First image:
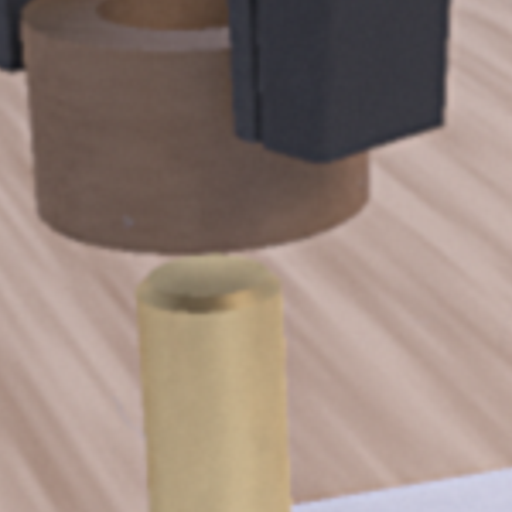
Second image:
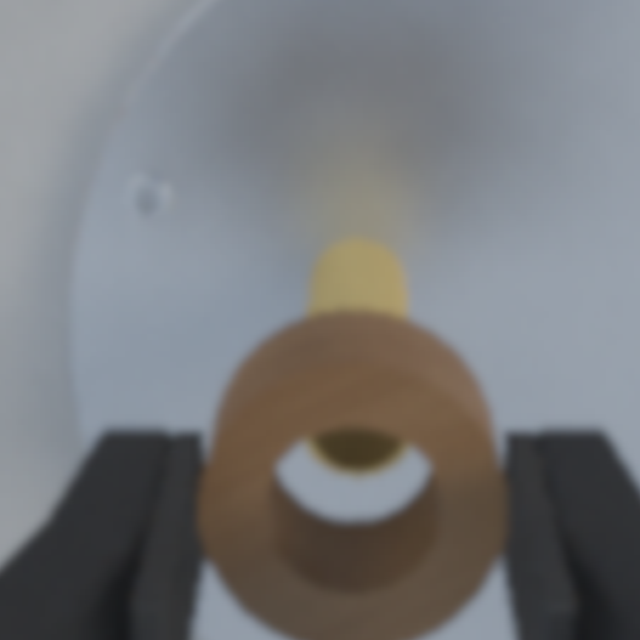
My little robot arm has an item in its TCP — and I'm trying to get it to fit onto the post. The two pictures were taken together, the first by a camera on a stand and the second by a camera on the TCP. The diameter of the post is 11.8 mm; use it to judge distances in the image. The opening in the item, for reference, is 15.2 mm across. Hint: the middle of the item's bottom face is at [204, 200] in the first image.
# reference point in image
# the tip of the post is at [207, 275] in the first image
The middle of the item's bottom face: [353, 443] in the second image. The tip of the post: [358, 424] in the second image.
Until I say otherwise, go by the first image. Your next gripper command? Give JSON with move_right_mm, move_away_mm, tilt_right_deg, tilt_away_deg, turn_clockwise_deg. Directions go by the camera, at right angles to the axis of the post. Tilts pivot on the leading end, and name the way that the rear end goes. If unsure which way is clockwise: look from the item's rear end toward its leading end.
{"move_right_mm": 0.0, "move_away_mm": -0.6, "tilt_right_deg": 0, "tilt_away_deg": 0, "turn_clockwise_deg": 0}
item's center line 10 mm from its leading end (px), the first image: [197, 79]
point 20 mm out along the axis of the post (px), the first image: [195, 32]
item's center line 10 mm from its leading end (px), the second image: [353, 484]
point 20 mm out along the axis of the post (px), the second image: [359, 506]
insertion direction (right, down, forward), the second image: [0.00, -0.19, 0.98]
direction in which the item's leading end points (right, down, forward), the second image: [0.00, -0.19, 0.98]
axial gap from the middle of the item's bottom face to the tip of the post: 6.1 mm
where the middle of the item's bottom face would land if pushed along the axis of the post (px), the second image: [353, 420]
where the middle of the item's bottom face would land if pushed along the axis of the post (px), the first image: [207, 272]
